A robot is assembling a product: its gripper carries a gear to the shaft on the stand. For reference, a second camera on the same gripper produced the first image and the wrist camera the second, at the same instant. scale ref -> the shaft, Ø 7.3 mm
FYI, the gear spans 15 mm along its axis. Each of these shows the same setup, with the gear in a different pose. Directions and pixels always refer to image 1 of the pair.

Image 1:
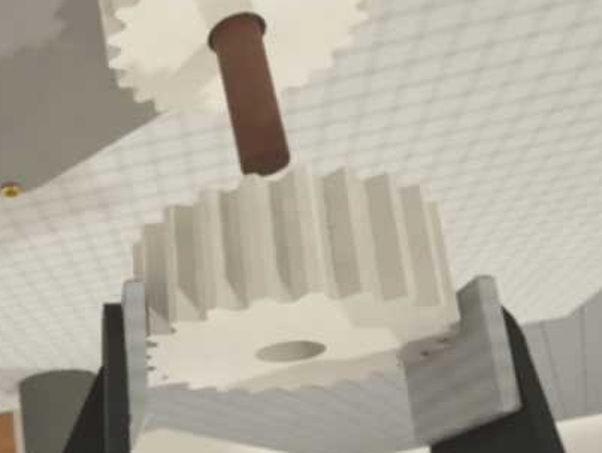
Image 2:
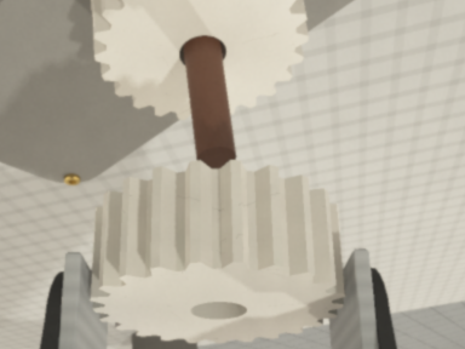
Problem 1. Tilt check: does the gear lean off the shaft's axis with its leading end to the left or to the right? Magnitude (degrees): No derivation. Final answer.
5.4° right

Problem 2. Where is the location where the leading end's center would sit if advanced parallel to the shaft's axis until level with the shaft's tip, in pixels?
(258, 159)

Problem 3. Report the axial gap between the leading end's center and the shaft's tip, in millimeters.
14.3

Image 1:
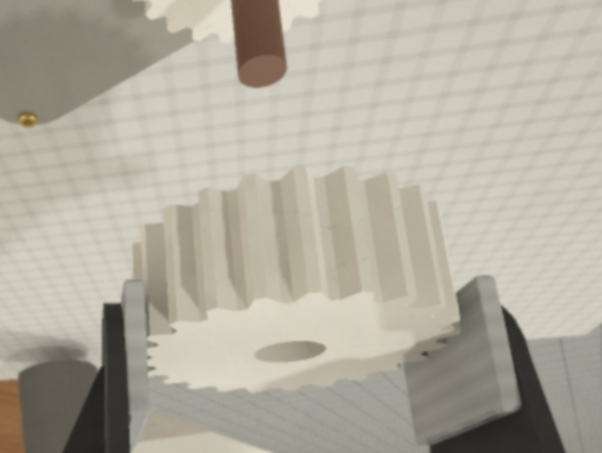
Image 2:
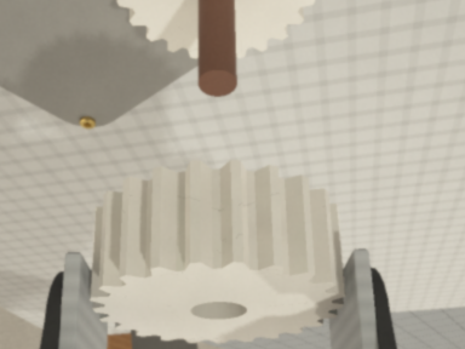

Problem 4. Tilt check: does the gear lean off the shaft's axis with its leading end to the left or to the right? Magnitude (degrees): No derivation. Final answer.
0.0°

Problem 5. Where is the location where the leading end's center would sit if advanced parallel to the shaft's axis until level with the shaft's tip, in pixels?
(259, 74)

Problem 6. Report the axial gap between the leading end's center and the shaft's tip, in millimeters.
29.0
